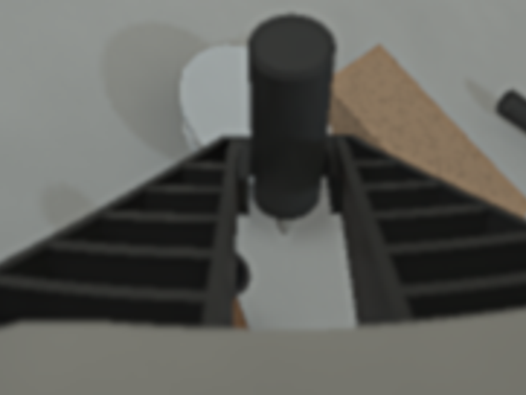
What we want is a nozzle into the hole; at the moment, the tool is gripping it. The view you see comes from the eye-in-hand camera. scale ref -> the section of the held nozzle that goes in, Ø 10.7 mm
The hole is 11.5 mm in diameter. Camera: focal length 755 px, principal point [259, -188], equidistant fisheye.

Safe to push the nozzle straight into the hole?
Not yet. Swing the nozzle's rear end 20° down in the image and 25° farther from the camera, pivoting on its tip. Move the nozzle 1 mm up in the image and 1 mm farther from the camera. Then guide it straight in.
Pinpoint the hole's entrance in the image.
[225, 270]
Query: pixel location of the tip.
[284, 231]
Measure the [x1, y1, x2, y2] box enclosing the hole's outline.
[204, 250, 245, 290]
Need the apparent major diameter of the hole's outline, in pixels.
45
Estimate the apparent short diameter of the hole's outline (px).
35
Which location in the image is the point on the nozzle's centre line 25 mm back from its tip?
[286, 176]
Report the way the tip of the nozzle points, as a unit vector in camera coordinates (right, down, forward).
[0.01, 0.85, 0.52]
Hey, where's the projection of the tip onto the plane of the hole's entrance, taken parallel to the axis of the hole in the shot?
[225, 275]
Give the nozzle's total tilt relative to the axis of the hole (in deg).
32
